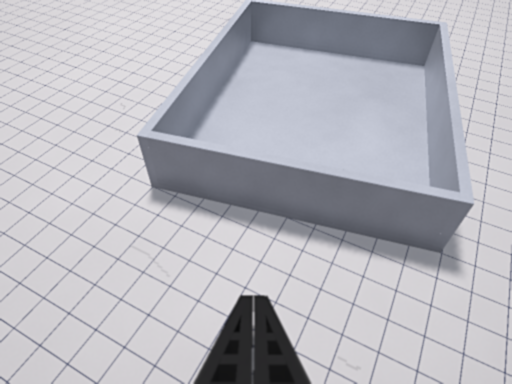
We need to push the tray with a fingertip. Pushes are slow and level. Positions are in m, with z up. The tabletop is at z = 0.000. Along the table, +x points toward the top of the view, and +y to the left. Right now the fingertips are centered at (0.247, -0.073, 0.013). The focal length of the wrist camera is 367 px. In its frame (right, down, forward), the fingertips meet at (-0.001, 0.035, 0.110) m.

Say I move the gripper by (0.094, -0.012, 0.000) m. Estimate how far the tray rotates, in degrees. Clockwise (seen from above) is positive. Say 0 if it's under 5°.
8
